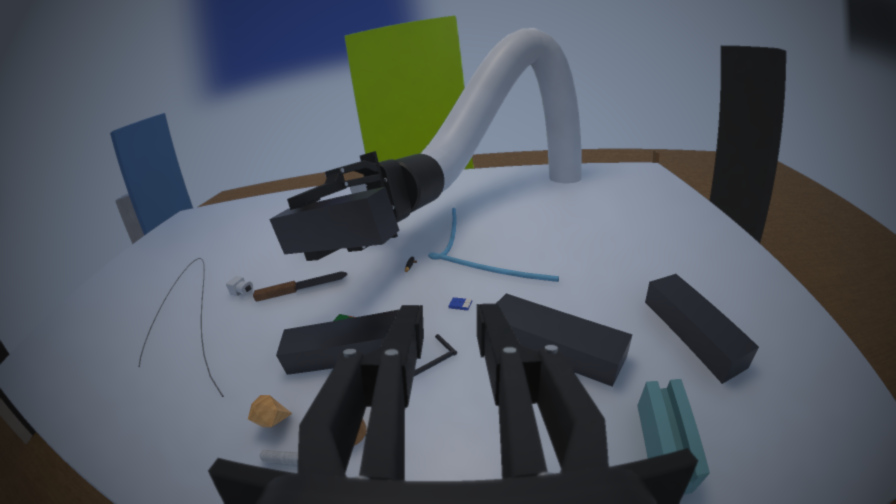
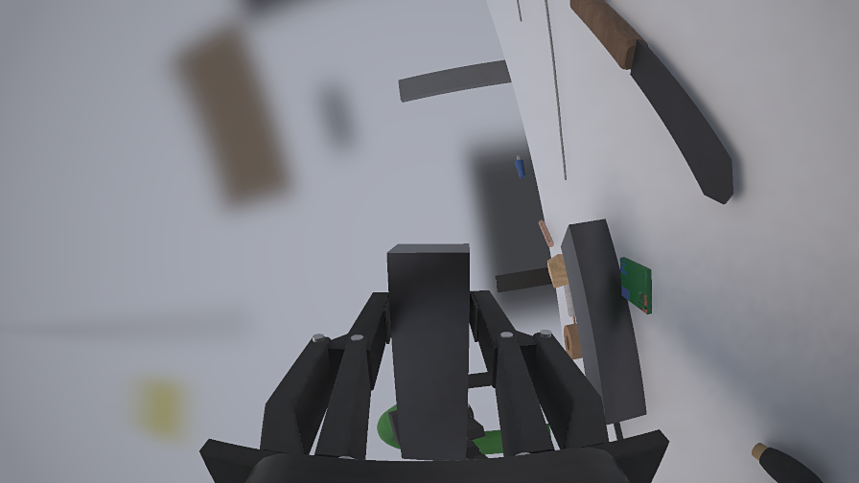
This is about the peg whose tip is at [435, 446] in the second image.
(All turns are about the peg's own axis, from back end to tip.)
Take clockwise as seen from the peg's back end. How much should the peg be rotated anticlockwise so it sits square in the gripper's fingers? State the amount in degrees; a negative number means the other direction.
+6
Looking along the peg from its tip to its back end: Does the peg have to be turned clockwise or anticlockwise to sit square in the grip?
Clockwise
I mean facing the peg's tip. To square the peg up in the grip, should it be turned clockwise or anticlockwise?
Clockwise
